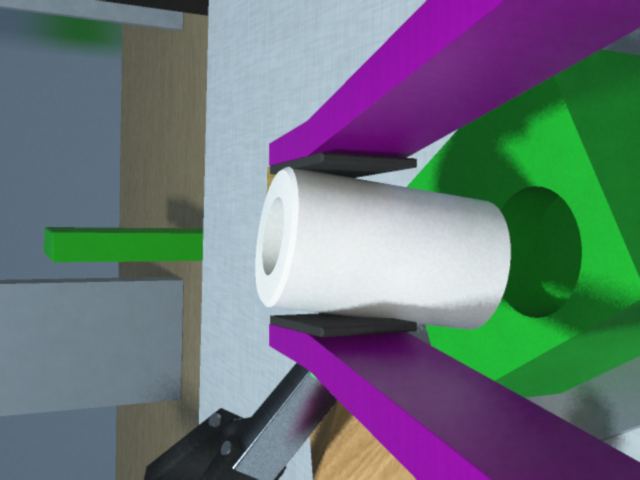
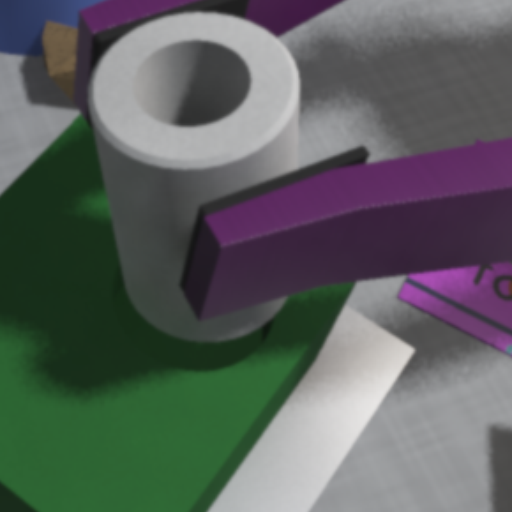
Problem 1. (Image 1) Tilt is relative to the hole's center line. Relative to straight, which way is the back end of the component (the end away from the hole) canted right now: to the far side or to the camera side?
Far side
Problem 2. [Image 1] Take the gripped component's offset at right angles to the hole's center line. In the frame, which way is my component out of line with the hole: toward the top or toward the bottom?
bottom
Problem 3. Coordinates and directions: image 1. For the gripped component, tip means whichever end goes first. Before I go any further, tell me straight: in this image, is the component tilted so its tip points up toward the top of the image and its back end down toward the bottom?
No
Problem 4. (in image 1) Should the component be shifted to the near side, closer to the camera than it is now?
Yes
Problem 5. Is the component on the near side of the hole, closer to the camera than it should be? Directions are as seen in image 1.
No
